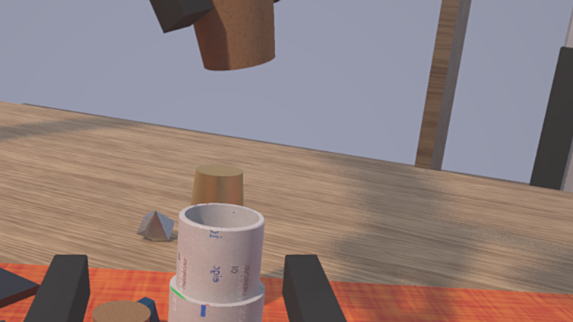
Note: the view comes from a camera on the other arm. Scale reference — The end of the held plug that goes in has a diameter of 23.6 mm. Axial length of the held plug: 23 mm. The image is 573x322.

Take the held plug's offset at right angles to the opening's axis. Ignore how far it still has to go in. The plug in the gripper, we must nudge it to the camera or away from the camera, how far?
To the camera, 4 mm.
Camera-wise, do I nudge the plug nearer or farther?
nearer
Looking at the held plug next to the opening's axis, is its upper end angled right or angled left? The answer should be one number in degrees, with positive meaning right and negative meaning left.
-12
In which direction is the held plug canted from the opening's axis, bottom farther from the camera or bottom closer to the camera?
Farther
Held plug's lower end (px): (239, 61)
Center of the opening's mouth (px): (222, 215)
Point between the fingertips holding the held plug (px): (235, 8)
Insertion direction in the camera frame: [-0.06, 0.95, 0.31]
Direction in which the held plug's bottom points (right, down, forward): [0.15, 0.89, 0.43]
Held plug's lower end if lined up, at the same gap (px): (232, 61)
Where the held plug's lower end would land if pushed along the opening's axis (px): (228, 212)
